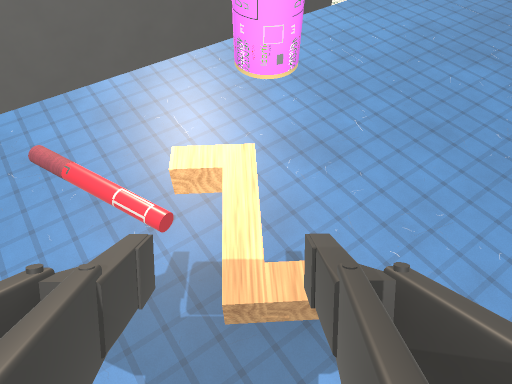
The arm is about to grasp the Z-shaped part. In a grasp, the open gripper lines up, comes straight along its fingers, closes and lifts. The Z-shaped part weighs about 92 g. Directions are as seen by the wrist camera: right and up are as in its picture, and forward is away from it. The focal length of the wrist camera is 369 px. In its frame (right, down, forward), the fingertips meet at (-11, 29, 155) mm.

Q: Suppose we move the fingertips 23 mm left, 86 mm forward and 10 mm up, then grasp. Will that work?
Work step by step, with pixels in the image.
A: Open fingertips: (155, 221) and (252, 221)
Their height above the table: 30 mm
Way in: a finger hits the Z-shaped part at (262, 243).
Answer: No

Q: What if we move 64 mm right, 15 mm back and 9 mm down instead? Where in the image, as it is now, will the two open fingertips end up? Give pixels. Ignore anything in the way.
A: (313, 292) and (478, 291)

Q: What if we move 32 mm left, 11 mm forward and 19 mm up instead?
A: (90, 215) and (230, 214)

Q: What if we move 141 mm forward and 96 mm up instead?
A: (202, 108) and (281, 108)

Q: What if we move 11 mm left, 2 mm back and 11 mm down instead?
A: (127, 289) and (279, 289)

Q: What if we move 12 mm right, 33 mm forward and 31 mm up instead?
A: (196, 188) and (320, 188)

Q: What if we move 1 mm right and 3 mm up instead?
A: (157, 254) and (307, 254)

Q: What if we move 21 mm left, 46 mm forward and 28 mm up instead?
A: (138, 194) and (254, 194)

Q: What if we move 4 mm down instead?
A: (153, 271) and (303, 270)
